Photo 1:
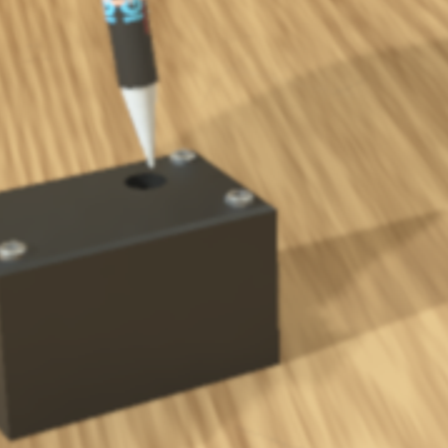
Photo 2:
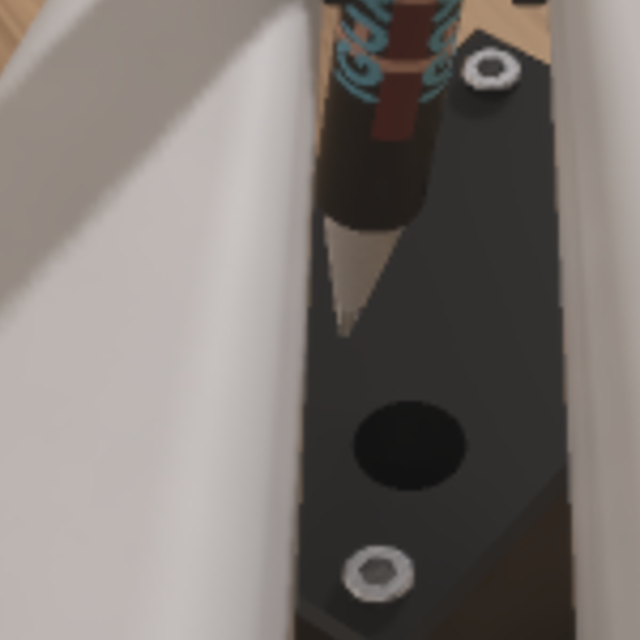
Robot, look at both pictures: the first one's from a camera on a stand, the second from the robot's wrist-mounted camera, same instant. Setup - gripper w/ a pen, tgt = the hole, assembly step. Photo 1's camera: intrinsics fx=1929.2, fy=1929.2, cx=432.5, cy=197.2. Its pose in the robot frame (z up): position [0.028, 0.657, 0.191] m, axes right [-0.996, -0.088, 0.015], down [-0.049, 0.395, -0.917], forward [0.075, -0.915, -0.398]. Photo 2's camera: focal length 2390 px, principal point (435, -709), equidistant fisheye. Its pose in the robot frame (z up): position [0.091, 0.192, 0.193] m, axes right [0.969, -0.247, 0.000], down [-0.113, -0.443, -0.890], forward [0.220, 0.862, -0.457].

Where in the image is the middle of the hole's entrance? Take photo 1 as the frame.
(145, 181)
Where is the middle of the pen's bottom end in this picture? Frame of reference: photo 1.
(152, 165)
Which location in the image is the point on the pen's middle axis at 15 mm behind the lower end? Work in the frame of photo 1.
(140, 94)
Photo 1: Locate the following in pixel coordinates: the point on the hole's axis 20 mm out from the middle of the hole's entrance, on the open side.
(141, 89)
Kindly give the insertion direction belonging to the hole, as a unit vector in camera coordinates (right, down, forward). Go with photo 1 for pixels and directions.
[-0.02, 0.92, 0.40]
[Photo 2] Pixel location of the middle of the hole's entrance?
(409, 445)
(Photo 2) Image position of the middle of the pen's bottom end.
(344, 332)
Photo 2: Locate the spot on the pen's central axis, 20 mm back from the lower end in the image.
(372, 167)
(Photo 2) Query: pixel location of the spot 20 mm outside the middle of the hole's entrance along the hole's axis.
(407, 288)
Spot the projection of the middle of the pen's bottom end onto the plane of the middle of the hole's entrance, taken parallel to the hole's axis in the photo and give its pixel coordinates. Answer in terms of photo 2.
(346, 381)
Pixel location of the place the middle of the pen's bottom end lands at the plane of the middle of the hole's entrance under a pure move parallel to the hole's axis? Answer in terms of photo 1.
(153, 196)
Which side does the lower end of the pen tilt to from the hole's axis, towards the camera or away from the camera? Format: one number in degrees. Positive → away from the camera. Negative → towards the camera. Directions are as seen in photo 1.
-4
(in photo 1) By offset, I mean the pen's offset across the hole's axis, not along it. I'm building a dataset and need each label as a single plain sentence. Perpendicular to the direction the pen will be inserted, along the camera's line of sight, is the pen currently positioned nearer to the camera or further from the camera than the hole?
It is positioned nearer to the camera.
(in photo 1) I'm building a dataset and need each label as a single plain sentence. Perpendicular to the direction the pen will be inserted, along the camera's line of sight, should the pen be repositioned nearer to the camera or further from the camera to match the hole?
It should be repositioned further from the camera.
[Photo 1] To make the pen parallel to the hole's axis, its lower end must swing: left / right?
Left
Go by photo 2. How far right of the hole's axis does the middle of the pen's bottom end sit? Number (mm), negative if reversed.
-4.8
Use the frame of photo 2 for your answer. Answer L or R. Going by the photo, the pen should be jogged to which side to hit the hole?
R
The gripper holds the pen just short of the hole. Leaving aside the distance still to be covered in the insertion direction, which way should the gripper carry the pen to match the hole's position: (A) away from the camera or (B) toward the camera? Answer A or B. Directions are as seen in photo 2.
B
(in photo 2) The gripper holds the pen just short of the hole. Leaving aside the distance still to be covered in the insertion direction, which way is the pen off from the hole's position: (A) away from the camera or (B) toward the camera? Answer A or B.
A
